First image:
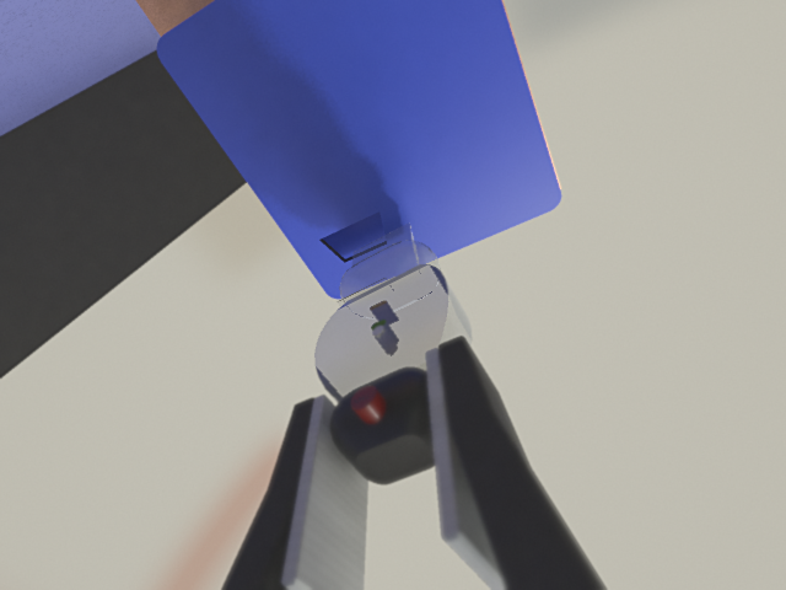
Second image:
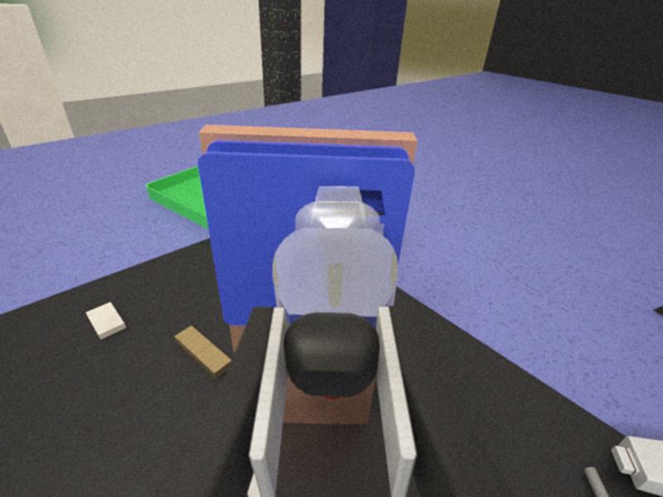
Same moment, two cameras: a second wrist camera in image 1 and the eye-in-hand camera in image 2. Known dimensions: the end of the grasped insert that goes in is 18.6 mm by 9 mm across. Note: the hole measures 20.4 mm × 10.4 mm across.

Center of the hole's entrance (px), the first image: (357, 240)
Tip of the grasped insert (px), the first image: (388, 249)
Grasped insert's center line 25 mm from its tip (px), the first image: (390, 294)
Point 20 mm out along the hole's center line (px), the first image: (353, 276)
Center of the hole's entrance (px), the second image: (360, 202)
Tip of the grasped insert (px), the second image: (338, 197)
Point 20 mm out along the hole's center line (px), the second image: (364, 230)
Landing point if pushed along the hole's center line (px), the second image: (338, 191)
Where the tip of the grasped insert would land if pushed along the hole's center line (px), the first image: (388, 240)
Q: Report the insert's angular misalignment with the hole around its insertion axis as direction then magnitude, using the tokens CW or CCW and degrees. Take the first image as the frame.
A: CCW 2.9
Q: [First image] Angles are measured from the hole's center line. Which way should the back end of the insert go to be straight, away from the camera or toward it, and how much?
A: Away from the camera, 3.7 degrees.
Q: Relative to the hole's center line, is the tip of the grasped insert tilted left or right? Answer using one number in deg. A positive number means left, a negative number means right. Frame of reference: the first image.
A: 0.7
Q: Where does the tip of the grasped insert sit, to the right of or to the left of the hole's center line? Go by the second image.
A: Left
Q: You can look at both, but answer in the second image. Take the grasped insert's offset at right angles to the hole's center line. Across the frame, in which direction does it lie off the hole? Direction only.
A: left
